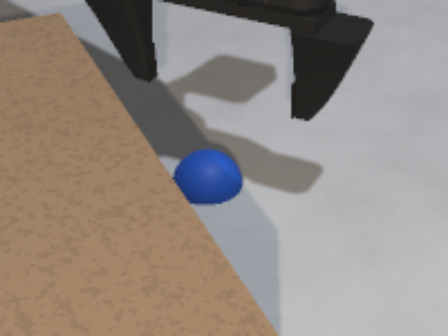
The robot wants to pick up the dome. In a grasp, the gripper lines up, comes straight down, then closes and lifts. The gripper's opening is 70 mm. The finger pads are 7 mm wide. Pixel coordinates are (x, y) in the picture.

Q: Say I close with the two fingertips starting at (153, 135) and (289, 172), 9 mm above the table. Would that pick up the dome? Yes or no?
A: No
